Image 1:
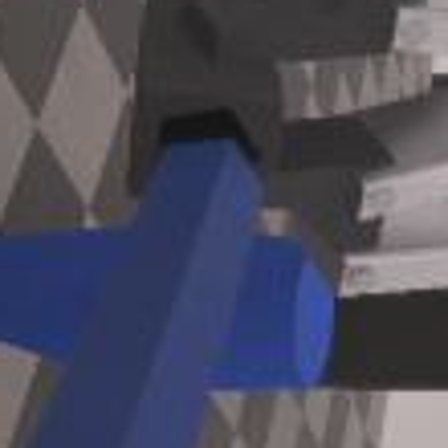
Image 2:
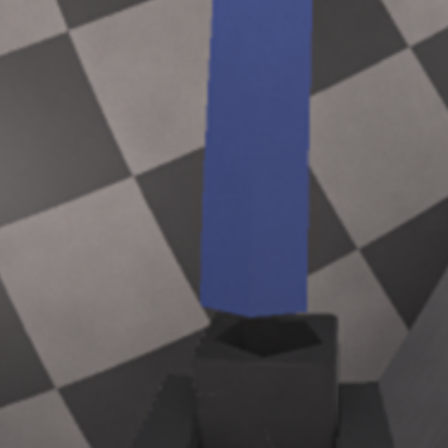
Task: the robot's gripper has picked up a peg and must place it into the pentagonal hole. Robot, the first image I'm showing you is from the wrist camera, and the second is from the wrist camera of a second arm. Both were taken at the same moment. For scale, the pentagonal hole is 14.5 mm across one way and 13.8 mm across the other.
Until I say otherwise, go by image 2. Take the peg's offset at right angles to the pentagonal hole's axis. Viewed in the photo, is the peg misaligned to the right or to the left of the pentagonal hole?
Left
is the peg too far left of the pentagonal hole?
yes
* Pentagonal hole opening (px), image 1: [204, 151]
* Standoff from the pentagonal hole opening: 4.7 mm
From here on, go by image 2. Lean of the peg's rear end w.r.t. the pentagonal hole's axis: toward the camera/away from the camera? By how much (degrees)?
Away, 10 degrees
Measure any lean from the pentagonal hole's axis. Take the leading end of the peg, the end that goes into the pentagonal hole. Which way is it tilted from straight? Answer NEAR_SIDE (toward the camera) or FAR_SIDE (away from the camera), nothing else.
NEAR_SIDE
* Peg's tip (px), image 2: [254, 306]
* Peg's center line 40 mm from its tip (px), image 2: [262, 25]
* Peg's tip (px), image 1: [208, 181]
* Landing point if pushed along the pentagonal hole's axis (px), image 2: [256, 336]
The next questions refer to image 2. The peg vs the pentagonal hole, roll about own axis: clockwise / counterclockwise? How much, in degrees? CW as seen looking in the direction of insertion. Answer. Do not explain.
Counterclockwise, 2 degrees
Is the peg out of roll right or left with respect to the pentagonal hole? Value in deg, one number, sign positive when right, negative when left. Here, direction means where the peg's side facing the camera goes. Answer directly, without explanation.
2
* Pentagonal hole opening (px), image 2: [269, 335]
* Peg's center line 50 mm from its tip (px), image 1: [121, 419]
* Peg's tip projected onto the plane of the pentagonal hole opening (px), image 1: [207, 162]
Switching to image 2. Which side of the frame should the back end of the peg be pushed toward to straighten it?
Left
